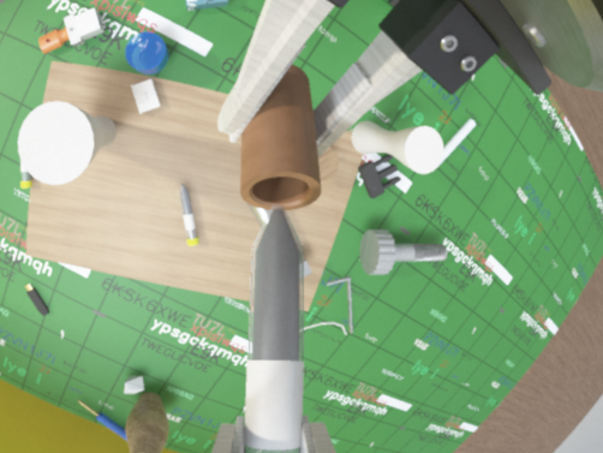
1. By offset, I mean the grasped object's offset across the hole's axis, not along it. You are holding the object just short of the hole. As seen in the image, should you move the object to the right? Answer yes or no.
Yes
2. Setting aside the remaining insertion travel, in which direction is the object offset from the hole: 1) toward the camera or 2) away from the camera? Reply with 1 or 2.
1
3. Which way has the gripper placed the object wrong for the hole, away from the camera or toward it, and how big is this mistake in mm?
Toward the camera, 2 mm.
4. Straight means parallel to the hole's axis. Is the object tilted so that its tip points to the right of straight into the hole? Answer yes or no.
yes
